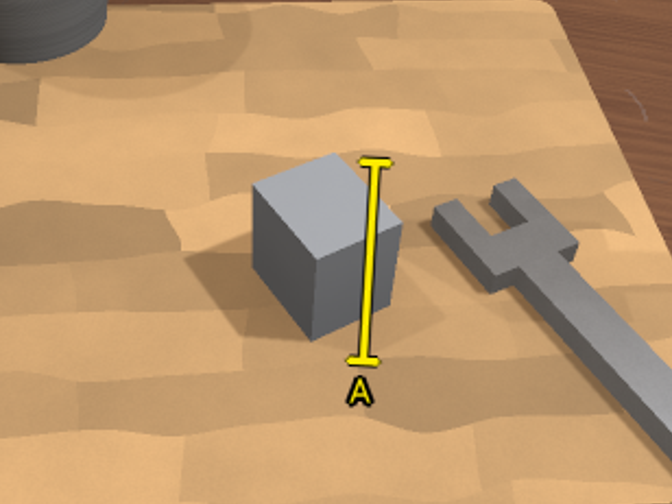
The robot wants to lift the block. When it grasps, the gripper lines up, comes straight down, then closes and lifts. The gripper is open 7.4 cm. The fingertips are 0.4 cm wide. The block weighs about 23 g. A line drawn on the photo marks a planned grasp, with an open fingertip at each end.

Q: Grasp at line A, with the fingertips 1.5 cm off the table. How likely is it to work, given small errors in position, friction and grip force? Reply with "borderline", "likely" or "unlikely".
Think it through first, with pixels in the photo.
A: Open fingertips: (363, 361) and (375, 162)
Way in: clear.
The fingers overlap it by 1.7 cm from their tips.
They meet a corner or a slope.
That's too steep for friction to hold.
Answer: unlikely
